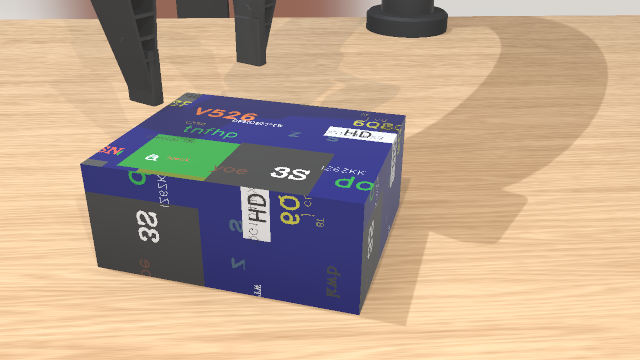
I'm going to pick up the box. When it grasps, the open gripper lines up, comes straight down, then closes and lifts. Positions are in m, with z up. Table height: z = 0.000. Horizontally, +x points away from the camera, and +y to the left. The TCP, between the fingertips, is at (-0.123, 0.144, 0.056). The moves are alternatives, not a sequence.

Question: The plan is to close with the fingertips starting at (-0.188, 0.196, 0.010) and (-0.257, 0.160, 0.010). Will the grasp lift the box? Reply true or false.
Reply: false

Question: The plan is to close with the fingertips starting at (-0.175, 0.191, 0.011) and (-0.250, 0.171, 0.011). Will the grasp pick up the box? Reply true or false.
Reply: false

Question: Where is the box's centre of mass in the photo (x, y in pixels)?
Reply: (260, 187)

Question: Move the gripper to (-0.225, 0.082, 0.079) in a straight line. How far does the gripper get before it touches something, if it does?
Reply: All the way

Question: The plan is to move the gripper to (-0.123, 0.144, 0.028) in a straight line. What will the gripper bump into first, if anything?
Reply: The box
